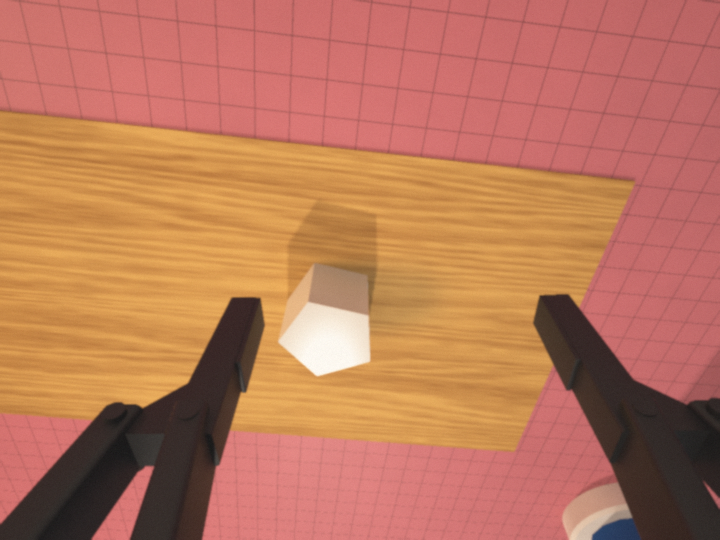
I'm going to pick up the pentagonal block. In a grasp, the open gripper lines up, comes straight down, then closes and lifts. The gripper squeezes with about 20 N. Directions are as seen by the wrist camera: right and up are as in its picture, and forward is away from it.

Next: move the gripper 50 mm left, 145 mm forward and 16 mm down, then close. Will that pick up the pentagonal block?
No

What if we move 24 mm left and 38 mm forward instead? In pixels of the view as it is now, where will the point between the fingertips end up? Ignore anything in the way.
(325, 301)

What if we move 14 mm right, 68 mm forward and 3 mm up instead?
(418, 290)
